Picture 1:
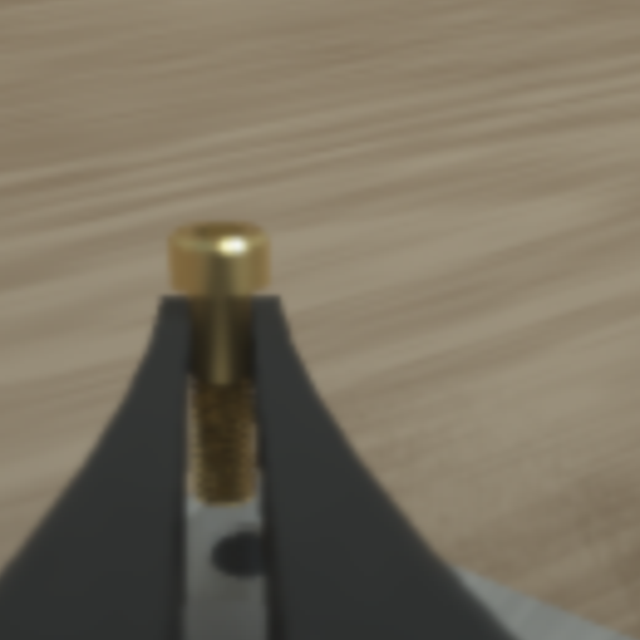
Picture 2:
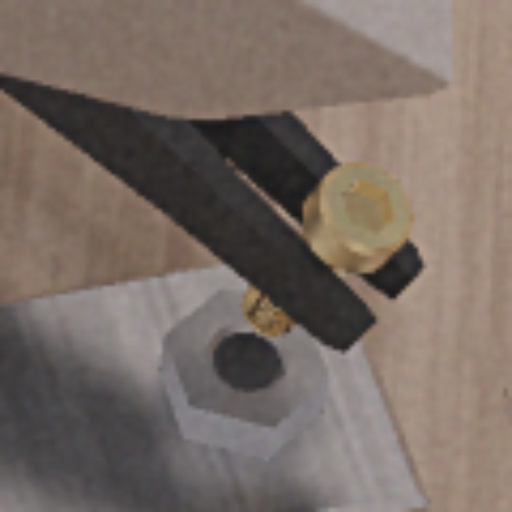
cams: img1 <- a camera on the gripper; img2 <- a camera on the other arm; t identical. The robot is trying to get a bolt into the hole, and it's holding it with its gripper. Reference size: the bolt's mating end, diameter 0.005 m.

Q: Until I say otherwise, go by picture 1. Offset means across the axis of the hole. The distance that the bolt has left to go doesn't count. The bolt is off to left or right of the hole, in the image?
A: Left
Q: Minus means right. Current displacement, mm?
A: 1.6 mm
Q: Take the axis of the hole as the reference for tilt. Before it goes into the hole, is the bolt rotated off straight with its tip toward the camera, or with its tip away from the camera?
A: It's rotated with its tip toward the camera.
